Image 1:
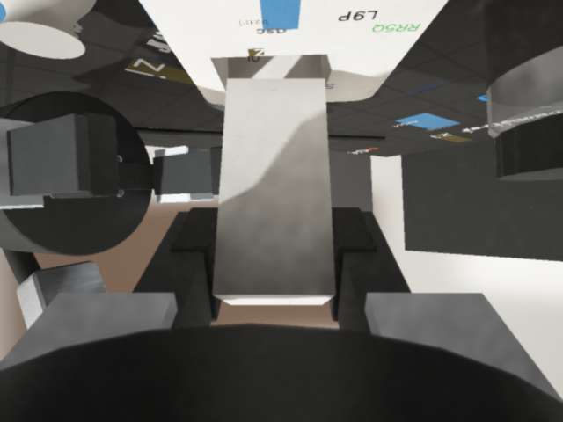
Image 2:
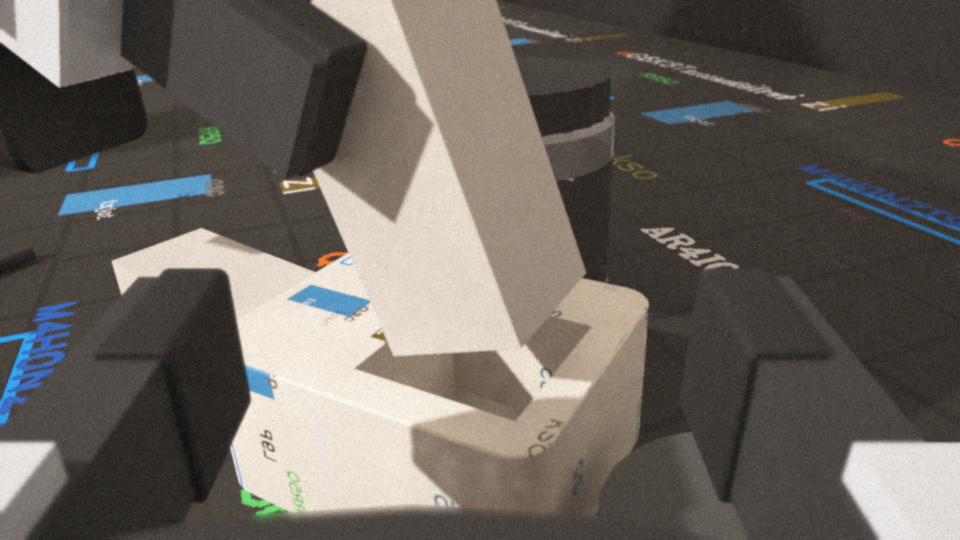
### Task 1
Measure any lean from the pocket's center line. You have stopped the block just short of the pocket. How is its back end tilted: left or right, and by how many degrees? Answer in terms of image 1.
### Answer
Left, 2.2°
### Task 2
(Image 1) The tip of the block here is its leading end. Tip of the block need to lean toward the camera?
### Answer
Yes
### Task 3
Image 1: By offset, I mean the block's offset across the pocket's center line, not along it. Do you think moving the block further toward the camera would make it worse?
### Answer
No
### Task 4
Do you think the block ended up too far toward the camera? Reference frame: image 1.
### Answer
No
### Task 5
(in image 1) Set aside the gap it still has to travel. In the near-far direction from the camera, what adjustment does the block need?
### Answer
Move it nearer the camera.
